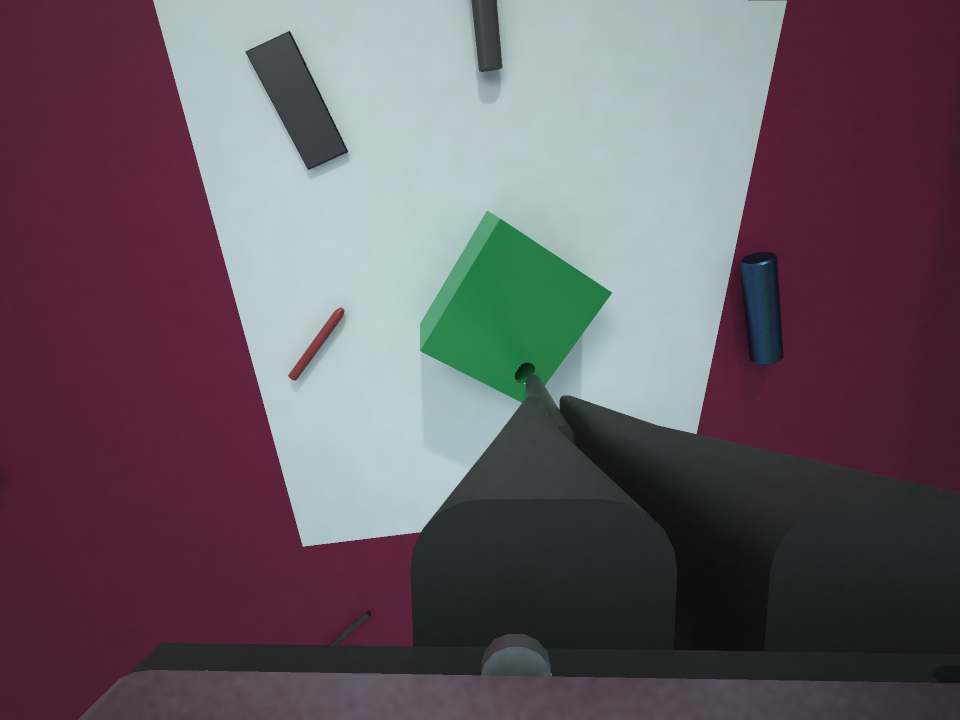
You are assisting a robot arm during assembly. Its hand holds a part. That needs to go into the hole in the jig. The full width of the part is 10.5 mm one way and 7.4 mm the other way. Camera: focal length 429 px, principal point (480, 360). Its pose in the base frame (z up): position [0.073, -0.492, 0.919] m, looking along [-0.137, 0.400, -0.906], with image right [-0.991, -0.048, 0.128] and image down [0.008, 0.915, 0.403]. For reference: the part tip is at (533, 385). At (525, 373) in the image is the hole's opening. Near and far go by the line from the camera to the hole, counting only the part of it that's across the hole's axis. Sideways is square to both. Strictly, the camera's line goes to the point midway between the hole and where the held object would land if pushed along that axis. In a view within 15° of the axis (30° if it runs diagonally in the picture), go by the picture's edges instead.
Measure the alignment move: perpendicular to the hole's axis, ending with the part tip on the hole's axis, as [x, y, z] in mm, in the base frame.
[3.5, -4.2, 0.0]
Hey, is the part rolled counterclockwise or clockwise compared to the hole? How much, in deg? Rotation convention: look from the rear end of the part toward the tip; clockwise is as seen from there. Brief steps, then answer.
Across its tip, its midline runs from (525, 385) to (541, 385)
Matched to the hole, that would run from (527, 381) to (539, 389)
So it's rolled about 32° counterclockwise
Answer: 32 degrees counterclockwise
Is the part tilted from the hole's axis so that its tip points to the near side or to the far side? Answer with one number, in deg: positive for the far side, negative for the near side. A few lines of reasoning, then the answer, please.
If it were straight, the part would be seen about 31° from end-on
It's seen about 12° from end-on
Its rear end leans 31 - 12 = 19° to the near side, so its tip points to the far side
Answer: 19
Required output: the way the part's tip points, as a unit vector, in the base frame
[-0.17, 0.28, -0.95]
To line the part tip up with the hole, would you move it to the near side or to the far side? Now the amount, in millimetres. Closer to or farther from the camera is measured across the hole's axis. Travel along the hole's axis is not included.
5.4 mm to the near side
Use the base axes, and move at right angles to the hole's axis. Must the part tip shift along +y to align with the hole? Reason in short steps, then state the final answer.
Move right ≈ -0.9 mm, along [-0.87, -0.50, 0.00]
Move to the far side ≈ -5.4 mm, along [-0.50, 0.87, 0.00]
y: -0.9 × -0.5 + -5.4 × 0.87 = -4.2 mm
Answer: No
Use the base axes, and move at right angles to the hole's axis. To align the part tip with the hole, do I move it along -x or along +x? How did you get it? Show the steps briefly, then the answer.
Move right ≈ -0.9 mm, along [-0.87, -0.50, 0.00]
Move to the far side ≈ -5.4 mm, along [-0.50, 0.87, 0.00]
x: -0.9 × -0.87 + -5.4 × -0.5 = 3.5 mm
Answer: +x
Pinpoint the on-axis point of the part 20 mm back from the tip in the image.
(537, 393)
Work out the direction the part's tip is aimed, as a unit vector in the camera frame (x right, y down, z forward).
[0.03, -0.13, 0.99]
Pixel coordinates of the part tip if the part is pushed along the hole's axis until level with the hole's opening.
(531, 381)
